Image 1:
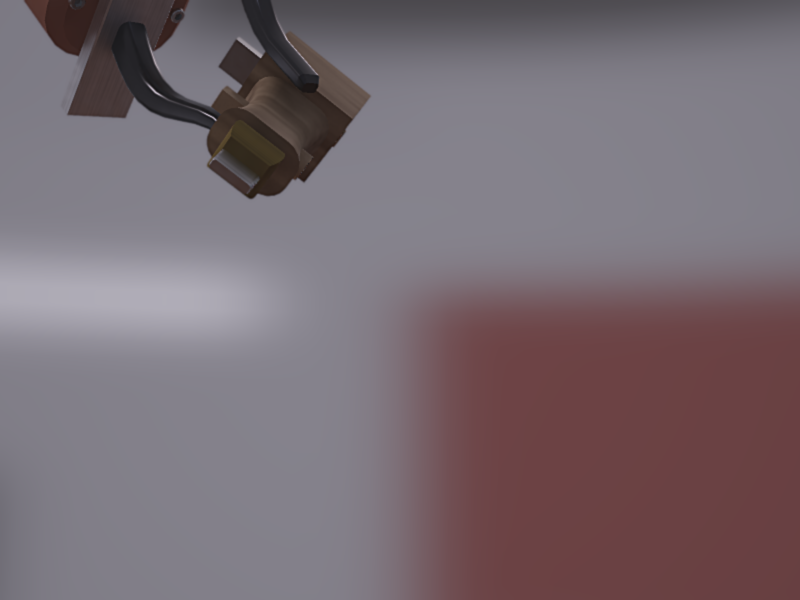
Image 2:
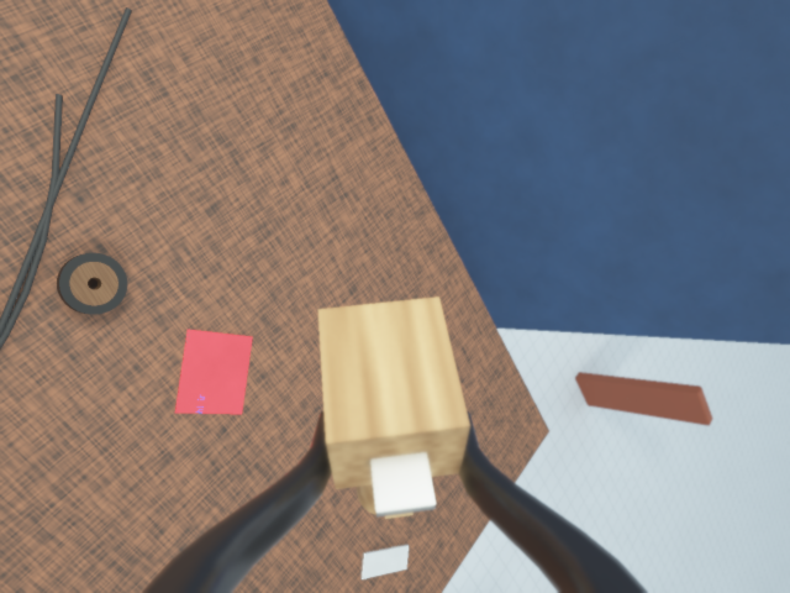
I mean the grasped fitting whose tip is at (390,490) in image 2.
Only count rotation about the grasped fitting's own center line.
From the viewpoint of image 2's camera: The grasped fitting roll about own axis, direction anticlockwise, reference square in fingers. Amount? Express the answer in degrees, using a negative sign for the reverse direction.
8
